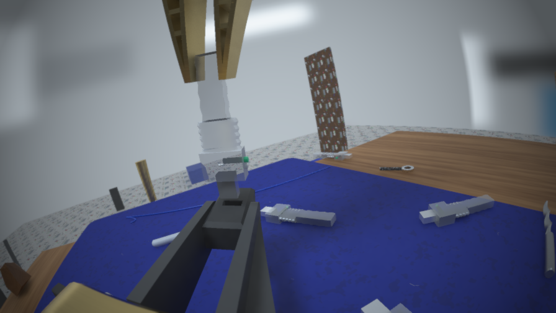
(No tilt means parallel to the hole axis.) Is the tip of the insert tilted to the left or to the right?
The tip is tilted to the right.
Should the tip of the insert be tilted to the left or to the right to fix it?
The tip should be tilted to the left.
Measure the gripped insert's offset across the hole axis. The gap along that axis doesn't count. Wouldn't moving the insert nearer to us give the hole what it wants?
No
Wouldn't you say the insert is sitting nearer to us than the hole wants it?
Yes
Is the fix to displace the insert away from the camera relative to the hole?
Yes
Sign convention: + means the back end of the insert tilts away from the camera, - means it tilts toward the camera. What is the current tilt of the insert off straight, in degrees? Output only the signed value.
-2
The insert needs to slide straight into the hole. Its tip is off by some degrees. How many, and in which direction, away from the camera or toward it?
2 degrees, away from the camera.
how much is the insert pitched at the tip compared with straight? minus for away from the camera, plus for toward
-2°
